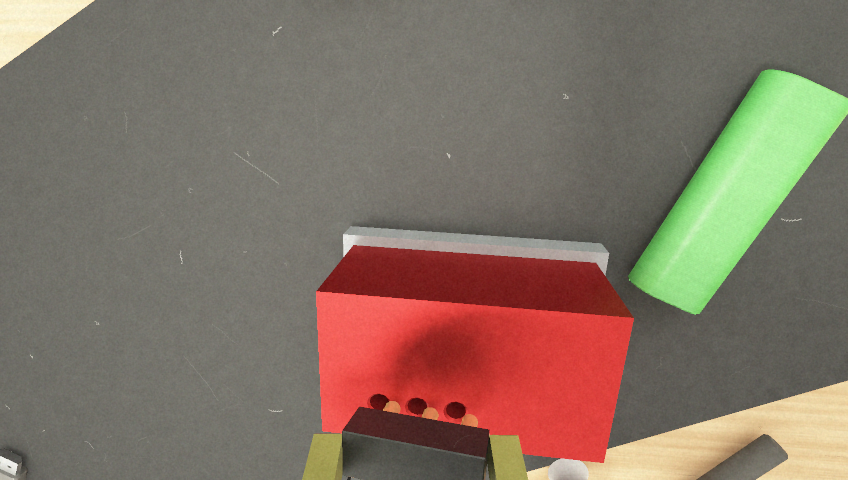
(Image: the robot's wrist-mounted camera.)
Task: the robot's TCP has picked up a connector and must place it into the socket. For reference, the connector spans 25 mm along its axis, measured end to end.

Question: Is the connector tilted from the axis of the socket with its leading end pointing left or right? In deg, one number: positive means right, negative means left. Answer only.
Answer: 8
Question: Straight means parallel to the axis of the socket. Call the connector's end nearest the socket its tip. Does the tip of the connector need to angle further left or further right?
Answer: Further left
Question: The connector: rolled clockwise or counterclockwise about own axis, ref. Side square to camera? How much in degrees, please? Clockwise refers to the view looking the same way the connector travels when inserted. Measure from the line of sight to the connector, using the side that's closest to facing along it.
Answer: Counterclockwise, 17°
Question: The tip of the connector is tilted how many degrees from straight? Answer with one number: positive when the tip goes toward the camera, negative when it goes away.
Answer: -8°
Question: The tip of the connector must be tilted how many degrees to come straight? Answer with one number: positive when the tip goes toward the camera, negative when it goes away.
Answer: +8°
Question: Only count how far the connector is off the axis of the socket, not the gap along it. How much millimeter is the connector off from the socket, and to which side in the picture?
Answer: 4.5 mm to the right
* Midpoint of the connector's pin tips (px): (430, 414)
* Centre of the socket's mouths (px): (417, 408)
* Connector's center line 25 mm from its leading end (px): (409, 467)
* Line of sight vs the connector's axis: 33°
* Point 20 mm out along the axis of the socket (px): (407, 457)
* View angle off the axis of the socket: 39°
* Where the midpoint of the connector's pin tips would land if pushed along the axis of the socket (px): (431, 410)
